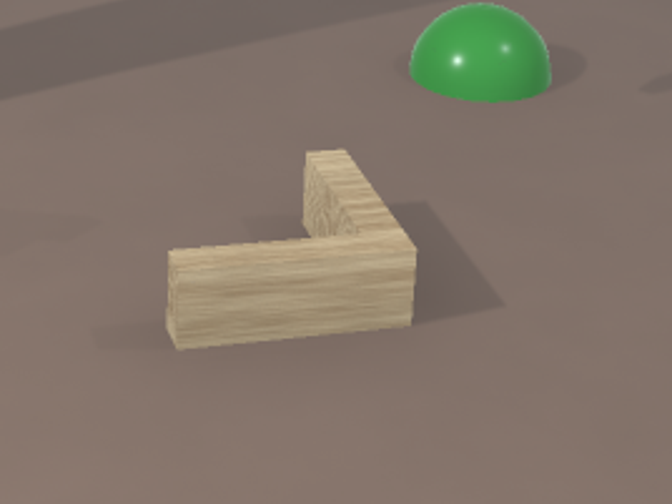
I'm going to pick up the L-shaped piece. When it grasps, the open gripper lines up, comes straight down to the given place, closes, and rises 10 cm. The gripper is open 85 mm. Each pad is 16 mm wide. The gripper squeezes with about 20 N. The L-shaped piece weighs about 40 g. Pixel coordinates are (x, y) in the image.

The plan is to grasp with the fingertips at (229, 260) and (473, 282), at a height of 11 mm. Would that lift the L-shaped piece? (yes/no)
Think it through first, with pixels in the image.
Way in: clear.
The fingers overlap it by 18 mm from their tips.
Width at the pads: 21 mm
Once gripped, the pads press on it head-on.
Weight: about 40 g
Center of mass: (319, 259), 20 mm horizontally from the middle of where it's gripped
The pads can hold that.
Answer: yes
